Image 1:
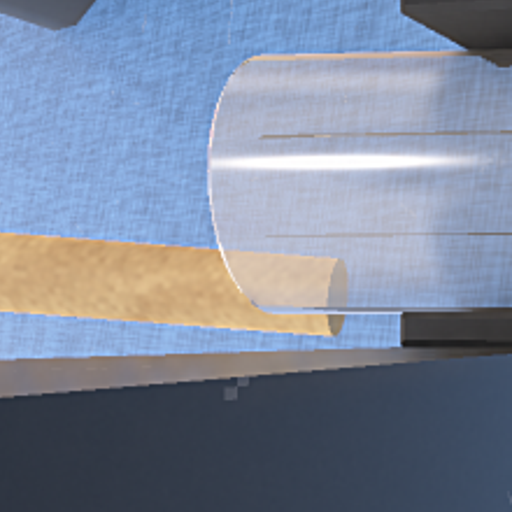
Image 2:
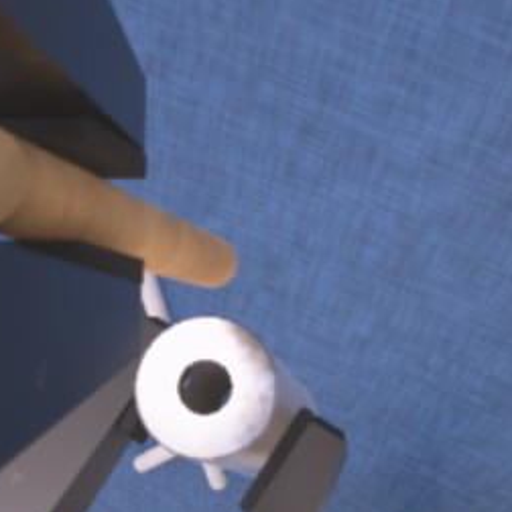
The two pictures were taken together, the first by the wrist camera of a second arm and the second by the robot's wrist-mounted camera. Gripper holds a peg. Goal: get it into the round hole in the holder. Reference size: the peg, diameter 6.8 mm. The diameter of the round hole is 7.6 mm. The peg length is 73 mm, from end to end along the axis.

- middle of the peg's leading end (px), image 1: (338, 297)
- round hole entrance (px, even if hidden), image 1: (269, 186)
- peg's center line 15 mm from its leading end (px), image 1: (164, 284)
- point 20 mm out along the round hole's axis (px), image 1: (21, 189)
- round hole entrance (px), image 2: (204, 387)
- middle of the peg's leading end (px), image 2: (212, 262)
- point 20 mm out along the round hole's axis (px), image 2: (168, 365)
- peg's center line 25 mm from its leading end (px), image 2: (164, 244)
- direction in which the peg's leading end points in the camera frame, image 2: [0.21, 0.01, 0.98]
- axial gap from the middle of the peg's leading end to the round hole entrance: 0.0007 m
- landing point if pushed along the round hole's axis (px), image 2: (213, 263)
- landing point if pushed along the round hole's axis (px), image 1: (345, 297)
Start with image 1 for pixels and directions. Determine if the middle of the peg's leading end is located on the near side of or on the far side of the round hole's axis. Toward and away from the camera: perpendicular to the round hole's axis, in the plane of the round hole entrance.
far side
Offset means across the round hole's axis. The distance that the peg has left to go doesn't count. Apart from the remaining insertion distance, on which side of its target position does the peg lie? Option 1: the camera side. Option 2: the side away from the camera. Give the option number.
2
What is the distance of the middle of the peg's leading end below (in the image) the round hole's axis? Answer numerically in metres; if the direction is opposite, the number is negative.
0.0091
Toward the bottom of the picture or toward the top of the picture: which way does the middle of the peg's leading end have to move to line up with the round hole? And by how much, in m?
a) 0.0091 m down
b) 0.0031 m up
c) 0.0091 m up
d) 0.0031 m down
c
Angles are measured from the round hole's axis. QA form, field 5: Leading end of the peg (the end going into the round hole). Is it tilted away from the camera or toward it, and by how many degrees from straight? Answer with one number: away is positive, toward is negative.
8°
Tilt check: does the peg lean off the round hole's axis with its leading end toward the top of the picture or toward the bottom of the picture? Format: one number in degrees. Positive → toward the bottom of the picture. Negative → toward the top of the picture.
5
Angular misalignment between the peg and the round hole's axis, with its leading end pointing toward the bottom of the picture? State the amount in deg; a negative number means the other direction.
5
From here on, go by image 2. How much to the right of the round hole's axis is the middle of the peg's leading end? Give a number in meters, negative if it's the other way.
0.0011
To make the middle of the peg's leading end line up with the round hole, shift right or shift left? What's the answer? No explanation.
left
